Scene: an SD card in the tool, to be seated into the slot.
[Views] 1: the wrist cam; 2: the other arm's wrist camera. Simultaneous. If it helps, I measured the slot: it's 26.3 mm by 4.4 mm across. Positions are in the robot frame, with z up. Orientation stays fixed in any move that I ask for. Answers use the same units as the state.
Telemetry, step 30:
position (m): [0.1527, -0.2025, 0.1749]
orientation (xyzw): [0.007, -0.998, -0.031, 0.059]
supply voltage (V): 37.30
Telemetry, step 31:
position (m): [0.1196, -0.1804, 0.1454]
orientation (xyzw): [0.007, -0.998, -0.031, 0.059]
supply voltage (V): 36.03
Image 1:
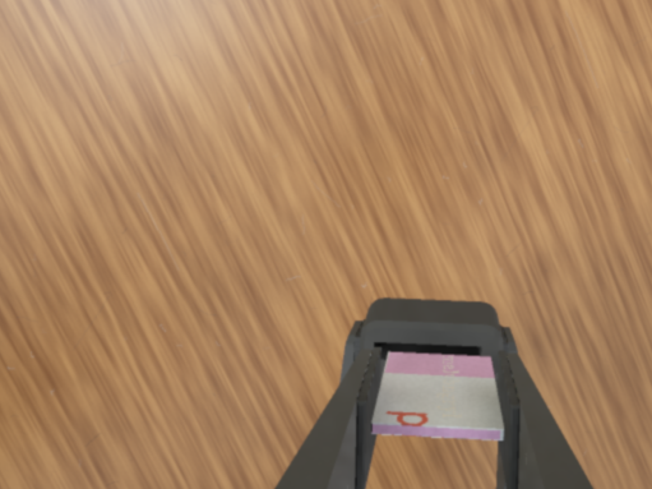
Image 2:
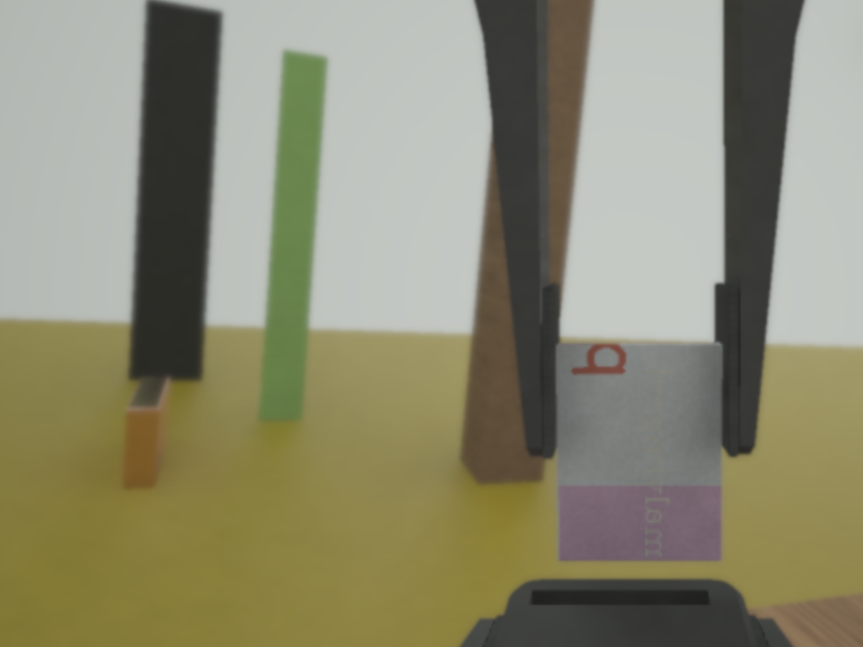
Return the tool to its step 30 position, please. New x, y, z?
[0.1527, -0.2025, 0.1749]
